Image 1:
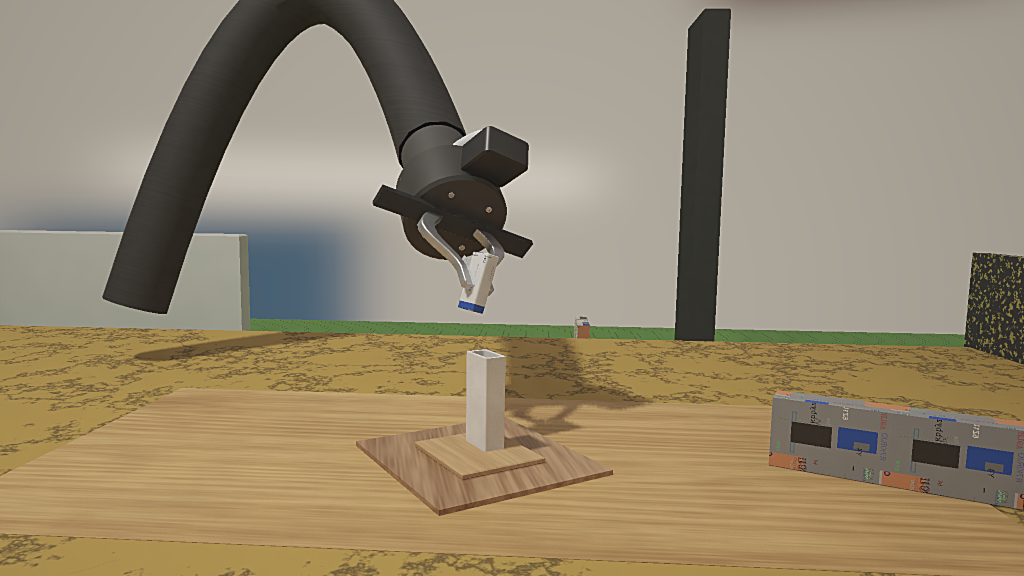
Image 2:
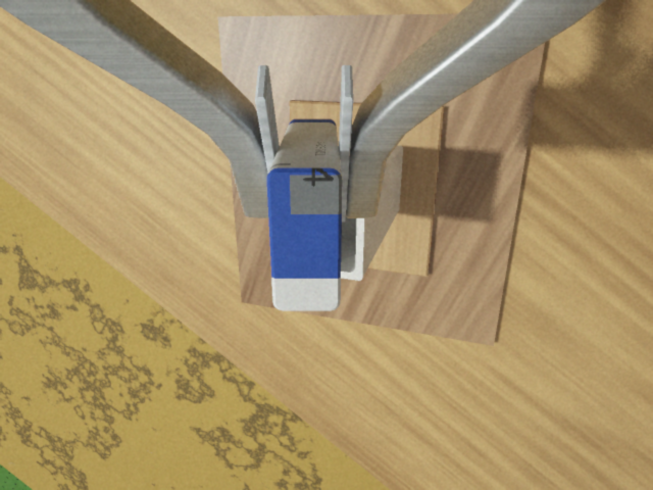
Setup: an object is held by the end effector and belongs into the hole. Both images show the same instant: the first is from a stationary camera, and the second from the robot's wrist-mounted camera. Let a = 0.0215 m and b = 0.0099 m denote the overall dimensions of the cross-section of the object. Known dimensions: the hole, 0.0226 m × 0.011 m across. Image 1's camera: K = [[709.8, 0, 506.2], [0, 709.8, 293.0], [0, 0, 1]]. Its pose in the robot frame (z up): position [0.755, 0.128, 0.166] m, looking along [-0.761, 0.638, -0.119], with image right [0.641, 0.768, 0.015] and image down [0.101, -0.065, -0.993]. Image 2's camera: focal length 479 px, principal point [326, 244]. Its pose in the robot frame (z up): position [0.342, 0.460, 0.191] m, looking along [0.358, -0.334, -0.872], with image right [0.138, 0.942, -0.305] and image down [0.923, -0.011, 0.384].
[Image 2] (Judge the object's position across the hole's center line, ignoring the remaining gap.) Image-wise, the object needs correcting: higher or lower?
Lower
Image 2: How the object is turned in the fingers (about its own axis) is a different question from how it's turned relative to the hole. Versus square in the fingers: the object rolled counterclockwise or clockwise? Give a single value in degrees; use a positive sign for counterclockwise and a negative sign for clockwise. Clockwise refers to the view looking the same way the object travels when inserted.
0
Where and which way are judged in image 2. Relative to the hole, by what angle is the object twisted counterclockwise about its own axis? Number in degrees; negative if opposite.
0
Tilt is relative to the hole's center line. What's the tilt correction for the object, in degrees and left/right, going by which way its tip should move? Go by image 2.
18° right
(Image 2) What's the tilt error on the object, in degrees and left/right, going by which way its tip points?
18° left
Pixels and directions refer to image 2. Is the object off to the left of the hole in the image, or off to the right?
It's off to the right.
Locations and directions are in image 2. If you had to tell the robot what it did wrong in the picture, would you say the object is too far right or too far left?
I'd say it's too far right.
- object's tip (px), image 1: [470, 310]
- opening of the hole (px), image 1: [485, 353]
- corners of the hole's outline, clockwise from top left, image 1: [470, 351], [484, 350], [501, 356], [487, 357]
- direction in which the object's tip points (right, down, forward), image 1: [-0.27, 0.96, -0.05]
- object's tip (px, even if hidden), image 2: [313, 169]
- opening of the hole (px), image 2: [337, 235]
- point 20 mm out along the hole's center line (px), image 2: [314, 264]
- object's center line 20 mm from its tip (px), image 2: [310, 198]
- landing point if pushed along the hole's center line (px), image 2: [345, 145]
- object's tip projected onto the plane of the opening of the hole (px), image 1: [469, 346]
